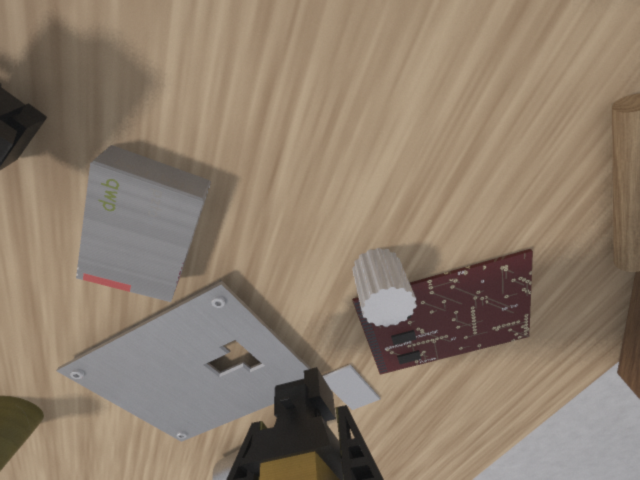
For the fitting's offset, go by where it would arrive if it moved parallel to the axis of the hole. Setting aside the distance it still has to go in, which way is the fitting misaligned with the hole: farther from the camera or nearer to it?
Nearer
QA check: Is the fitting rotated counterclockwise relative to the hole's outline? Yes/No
No
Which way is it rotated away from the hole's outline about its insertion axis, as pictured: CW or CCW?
CW
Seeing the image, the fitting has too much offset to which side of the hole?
The right
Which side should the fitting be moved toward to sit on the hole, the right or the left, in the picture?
left
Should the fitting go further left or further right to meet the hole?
left
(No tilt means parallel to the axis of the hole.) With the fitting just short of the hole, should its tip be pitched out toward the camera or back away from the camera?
Back away from the camera
